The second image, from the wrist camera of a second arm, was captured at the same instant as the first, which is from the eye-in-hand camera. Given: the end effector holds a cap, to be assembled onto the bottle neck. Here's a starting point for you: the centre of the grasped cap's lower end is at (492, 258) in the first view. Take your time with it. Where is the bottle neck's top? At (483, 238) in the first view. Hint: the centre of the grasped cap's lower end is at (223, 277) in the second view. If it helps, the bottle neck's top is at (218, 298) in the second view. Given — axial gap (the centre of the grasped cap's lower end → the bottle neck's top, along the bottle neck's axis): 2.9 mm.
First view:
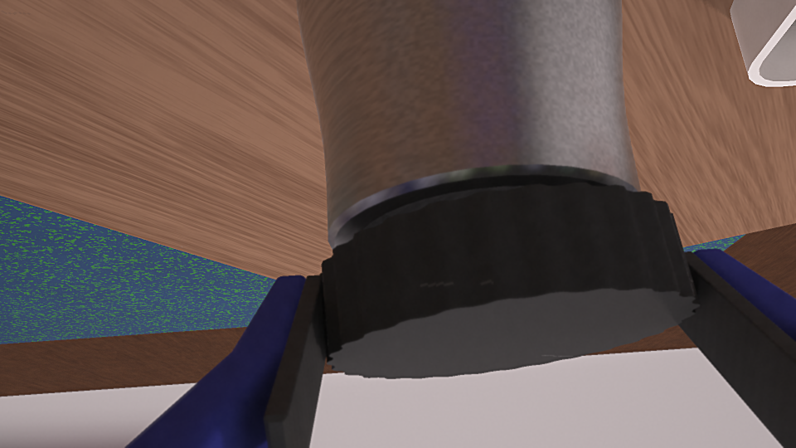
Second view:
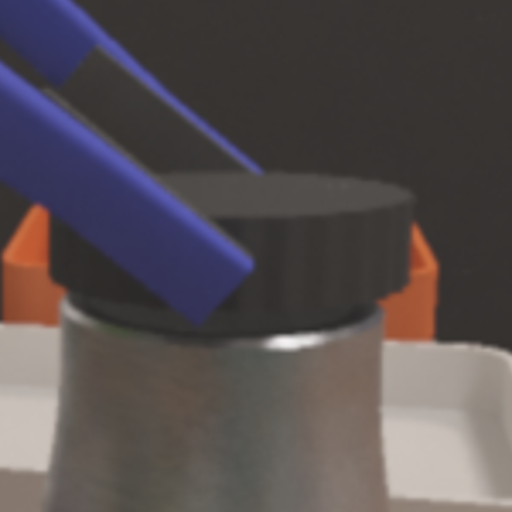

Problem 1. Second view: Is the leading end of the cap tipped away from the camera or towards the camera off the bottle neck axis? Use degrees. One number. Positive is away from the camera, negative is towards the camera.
-3

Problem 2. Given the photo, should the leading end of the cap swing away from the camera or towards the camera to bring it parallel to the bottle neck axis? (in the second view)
away

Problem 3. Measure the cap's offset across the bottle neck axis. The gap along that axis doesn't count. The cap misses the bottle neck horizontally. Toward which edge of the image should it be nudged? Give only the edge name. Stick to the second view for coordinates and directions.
left

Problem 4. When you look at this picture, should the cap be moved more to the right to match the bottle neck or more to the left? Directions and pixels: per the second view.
left

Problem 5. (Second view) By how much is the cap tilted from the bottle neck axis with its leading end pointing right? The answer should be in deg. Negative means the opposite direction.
0

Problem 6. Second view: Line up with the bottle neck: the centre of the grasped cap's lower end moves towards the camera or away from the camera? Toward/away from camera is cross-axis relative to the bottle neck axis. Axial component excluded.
towards

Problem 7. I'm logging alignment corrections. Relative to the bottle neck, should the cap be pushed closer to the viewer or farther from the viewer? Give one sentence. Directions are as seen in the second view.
It should be pushed closer to the viewer.
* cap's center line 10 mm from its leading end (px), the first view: (505, 325)
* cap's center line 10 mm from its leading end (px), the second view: (224, 209)
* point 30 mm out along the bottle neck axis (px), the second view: (223, 93)
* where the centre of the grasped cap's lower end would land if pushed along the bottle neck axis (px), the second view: (222, 296)
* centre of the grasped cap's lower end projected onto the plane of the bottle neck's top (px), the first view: (490, 239)
